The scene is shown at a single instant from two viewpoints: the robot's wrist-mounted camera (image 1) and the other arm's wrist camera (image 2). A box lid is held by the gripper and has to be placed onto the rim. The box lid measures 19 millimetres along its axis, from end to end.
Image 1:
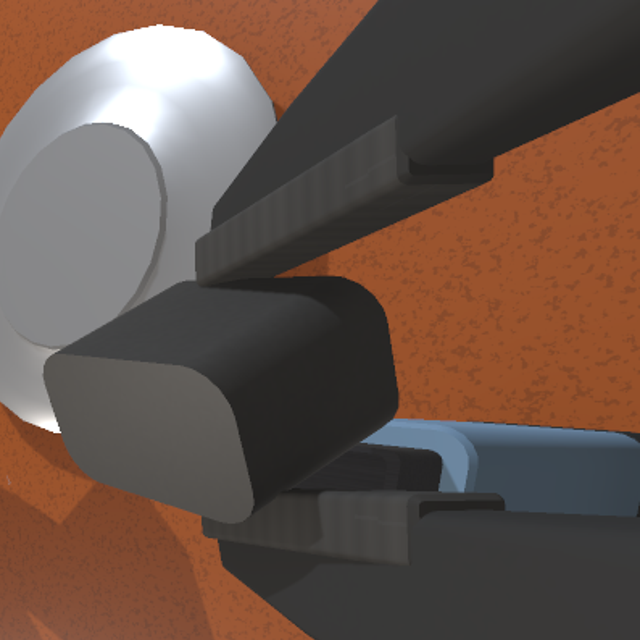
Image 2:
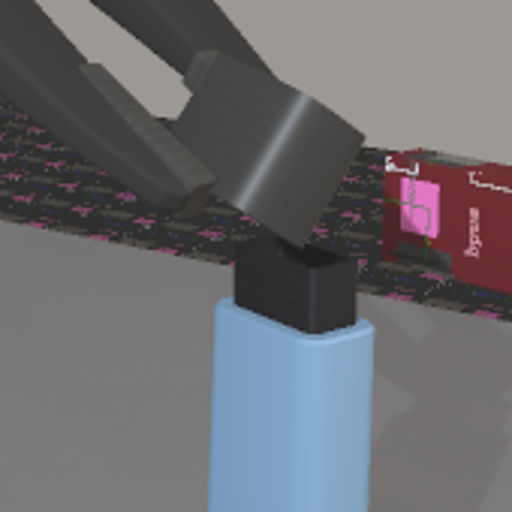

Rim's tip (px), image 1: (298, 483)
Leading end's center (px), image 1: (268, 349)
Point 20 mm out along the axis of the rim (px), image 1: (193, 487)
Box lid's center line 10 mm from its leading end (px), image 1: (200, 391)
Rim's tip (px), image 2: (295, 251)
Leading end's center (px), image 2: (225, 202)
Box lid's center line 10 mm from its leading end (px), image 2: (259, 145)
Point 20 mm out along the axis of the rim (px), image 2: (299, 126)
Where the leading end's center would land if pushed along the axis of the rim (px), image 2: (223, 266)
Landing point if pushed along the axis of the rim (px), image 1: (316, 355)

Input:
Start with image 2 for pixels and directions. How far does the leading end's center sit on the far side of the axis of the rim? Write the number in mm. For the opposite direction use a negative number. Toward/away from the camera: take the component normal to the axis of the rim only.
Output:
-10

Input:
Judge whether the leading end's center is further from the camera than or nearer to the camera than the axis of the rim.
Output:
Nearer

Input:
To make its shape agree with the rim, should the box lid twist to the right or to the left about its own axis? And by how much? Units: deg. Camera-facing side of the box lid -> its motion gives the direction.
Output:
Right, 1°

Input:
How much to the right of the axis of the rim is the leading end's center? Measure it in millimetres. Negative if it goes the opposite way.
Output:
-11

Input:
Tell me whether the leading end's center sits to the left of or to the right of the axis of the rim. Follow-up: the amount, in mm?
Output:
Left, 11 mm

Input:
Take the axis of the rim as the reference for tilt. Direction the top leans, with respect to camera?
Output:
Away from the camera.

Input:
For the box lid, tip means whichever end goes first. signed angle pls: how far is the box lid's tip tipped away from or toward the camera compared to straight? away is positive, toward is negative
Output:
-14°

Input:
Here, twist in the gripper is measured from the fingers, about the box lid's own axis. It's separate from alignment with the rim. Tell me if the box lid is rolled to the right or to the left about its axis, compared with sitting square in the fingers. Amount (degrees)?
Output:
Left, 15°
